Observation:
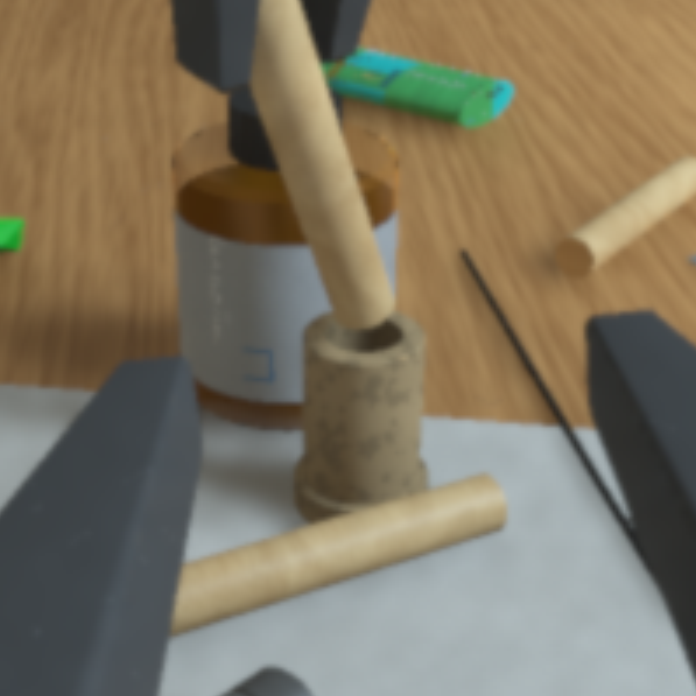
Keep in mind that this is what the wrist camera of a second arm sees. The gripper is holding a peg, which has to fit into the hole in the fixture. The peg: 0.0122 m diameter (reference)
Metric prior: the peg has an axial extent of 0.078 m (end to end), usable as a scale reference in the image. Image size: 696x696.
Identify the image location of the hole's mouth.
(364, 333)

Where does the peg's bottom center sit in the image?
(364, 308)

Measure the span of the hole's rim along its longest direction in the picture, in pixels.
80

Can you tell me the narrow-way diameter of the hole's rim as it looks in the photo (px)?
38

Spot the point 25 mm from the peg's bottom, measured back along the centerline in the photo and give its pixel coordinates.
(330, 208)

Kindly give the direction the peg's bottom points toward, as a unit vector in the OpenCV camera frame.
[0.24, 0.70, 0.67]

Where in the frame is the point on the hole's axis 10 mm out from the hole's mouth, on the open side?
(365, 288)

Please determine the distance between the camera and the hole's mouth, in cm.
27.6 cm

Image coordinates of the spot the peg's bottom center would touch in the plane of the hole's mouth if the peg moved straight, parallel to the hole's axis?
(363, 333)

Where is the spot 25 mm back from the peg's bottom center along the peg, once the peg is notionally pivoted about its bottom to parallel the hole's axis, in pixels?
(366, 188)

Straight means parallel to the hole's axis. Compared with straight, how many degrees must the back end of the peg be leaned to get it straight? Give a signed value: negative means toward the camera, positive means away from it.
+14°

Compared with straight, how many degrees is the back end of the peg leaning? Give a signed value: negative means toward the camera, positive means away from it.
-14°

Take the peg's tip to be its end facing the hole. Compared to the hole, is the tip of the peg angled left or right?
Right.

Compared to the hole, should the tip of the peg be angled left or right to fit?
Left.

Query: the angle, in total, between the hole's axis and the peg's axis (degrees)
21
